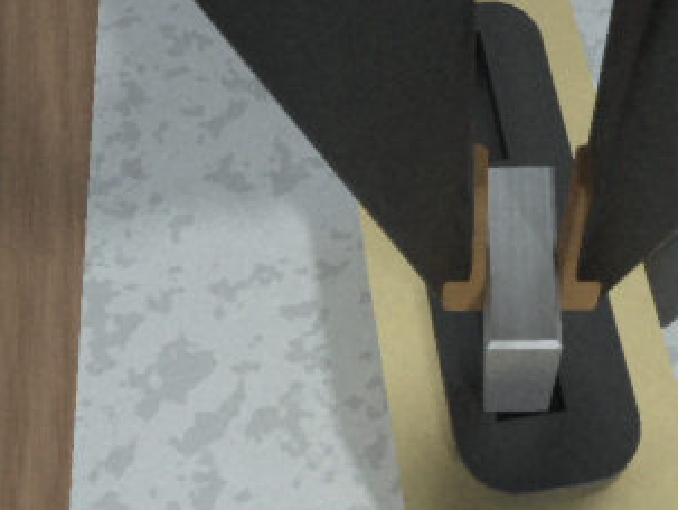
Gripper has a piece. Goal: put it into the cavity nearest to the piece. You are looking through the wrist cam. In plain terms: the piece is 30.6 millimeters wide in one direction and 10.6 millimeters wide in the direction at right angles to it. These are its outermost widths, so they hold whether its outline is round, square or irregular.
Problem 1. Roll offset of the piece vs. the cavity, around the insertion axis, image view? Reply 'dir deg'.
cw 9
